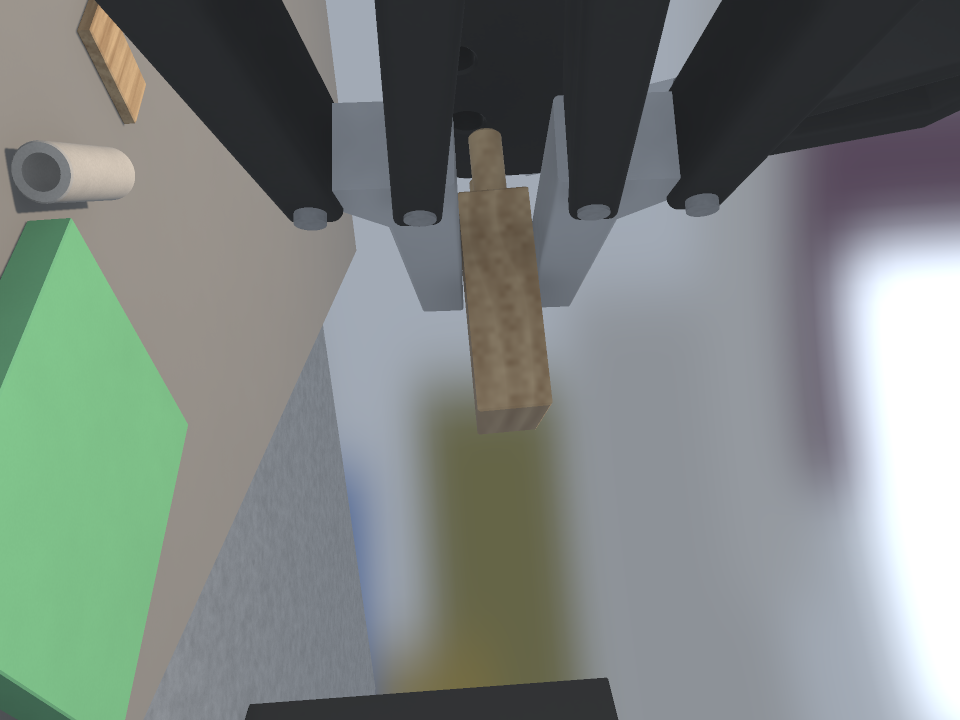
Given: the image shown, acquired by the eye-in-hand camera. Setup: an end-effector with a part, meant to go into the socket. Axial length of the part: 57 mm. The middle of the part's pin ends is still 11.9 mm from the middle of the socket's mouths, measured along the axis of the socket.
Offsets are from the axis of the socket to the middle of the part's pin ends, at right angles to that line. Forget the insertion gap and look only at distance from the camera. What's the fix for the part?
Move it toward the camera.
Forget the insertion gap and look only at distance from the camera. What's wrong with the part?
Too far from the camera.
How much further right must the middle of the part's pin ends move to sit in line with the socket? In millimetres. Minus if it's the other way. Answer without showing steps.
-4
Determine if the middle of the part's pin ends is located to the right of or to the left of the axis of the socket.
Right
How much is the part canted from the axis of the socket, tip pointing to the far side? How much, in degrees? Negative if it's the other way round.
-5.6
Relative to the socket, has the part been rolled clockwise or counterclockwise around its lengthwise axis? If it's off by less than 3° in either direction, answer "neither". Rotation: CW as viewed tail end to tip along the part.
Clockwise
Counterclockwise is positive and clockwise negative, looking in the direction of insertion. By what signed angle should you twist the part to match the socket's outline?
+4.9°
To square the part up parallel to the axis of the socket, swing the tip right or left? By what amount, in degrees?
3.5° right
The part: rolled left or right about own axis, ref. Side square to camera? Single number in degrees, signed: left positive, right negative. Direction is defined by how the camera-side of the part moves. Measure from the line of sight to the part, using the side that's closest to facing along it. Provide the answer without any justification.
-3.2
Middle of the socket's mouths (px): [461, 93]
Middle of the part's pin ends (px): [483, 158]
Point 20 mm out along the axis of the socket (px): [463, 178]
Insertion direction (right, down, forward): [-0.03, -0.96, 0.29]
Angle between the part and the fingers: 90.8°
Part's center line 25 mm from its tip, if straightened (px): [487, 266]
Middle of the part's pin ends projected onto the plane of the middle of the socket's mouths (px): [482, 110]
